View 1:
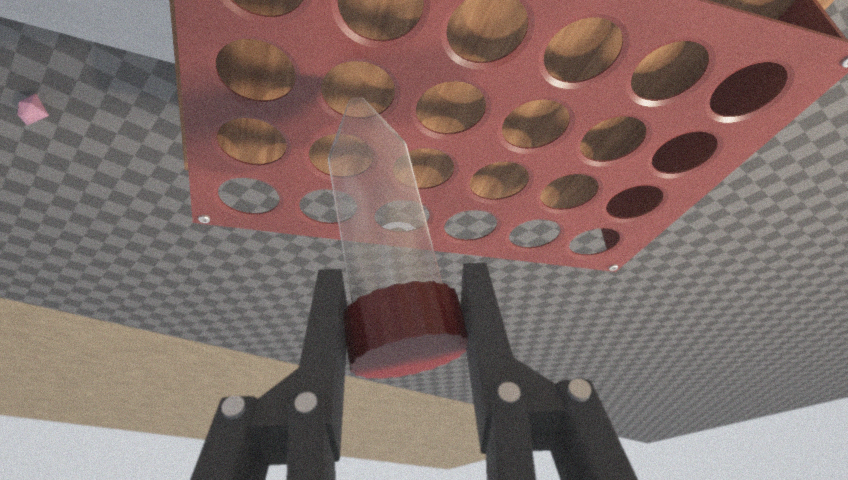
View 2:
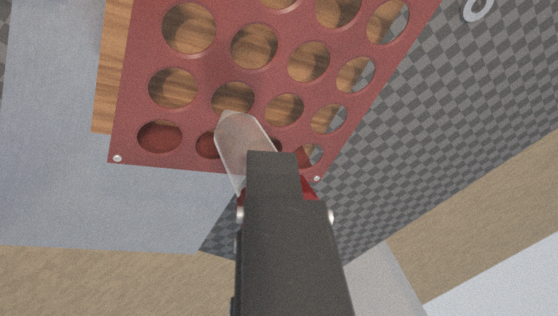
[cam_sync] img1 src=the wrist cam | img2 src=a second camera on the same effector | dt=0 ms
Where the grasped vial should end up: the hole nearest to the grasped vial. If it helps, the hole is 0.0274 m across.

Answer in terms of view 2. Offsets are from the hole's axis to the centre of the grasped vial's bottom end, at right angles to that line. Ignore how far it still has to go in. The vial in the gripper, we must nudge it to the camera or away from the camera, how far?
Away from the camera, 2 mm.

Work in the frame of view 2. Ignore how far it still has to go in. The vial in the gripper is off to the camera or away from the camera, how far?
To the camera, 2 mm.

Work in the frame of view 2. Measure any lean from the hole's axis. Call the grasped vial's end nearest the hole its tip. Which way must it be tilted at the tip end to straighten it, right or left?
right

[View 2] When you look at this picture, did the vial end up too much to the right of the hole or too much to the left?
left

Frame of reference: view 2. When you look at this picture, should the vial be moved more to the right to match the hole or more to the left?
right

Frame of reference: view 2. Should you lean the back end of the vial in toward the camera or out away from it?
away
